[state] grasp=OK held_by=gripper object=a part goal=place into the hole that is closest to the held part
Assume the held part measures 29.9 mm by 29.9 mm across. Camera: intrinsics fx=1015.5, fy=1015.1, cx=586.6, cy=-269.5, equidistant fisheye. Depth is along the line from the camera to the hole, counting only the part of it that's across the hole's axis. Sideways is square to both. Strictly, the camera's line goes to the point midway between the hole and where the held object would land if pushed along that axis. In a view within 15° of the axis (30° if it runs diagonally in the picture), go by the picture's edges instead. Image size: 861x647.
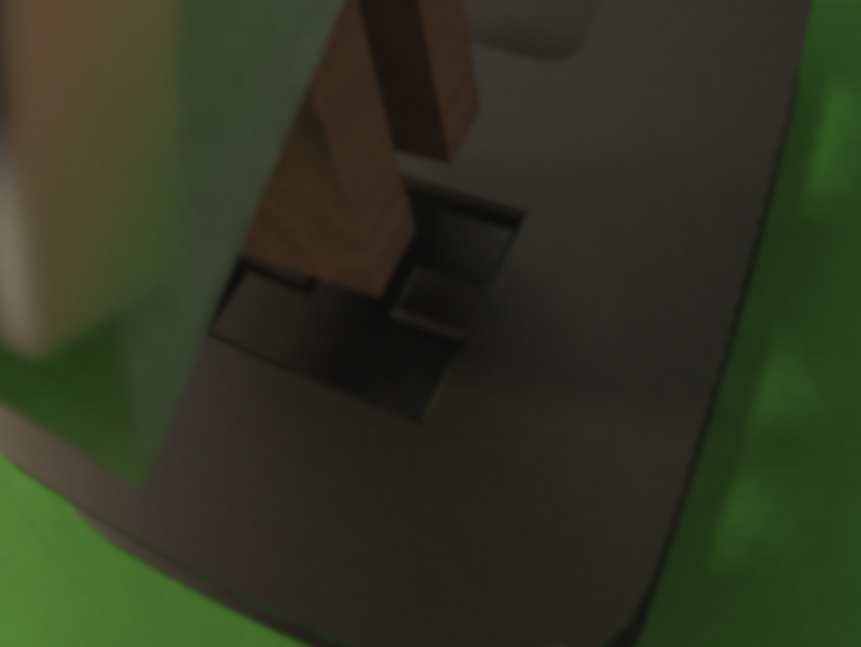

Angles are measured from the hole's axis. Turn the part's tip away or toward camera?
away
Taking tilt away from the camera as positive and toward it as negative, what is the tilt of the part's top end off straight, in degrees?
+5°
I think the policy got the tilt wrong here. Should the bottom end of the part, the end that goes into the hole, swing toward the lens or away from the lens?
away
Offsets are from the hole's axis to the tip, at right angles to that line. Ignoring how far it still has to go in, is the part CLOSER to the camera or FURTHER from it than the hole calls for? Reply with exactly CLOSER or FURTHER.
FURTHER
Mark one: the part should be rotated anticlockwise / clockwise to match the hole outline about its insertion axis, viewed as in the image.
clockwise
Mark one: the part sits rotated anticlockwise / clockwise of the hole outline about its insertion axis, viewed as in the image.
anticlockwise
